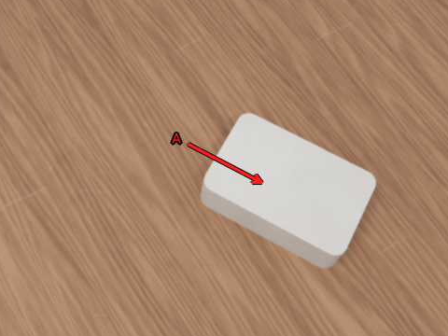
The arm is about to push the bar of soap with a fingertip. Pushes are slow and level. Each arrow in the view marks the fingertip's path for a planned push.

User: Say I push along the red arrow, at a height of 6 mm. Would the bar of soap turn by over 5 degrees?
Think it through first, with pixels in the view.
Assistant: The push goes from (188, 144) to (261, 182).
In the view, it goes mostly right.
The center of mass is at (285, 189). Projected to the push's height, it's at (283, 193).
The push's line passes through the center of mass.
Pushing right, through the center of mass, slides it with almost no turn.
Answer: No
